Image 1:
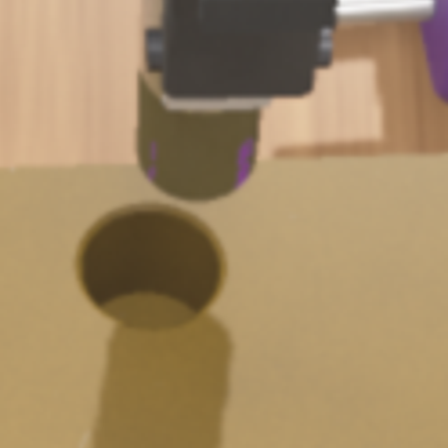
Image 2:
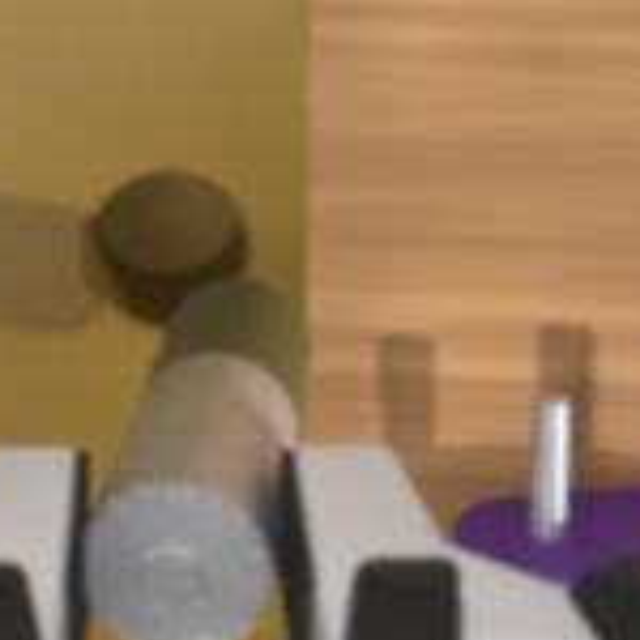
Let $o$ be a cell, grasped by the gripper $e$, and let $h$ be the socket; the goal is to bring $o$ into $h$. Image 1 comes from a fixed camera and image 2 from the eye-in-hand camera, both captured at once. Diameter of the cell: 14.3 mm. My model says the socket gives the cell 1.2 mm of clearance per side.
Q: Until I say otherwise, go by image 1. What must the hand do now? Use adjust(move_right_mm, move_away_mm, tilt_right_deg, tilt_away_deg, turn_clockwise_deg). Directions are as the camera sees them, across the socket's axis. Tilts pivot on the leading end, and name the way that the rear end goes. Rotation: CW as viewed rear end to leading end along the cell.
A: adjust(-4.5, -7.5, 0, 8, 0)
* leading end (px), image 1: (196, 148)
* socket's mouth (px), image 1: (150, 265)
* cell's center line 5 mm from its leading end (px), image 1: (198, 128)
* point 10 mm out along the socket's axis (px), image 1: (153, 217)
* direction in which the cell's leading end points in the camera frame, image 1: [0.04, 0.50, 0.86]
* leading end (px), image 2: (238, 346)
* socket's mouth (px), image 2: (166, 253)
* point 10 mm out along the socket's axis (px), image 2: (167, 284)
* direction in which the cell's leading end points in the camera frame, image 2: [0.12, -0.39, 0.91]
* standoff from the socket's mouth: 13.8 mm
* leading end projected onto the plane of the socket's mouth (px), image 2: (232, 301)
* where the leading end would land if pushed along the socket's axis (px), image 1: (192, 216)
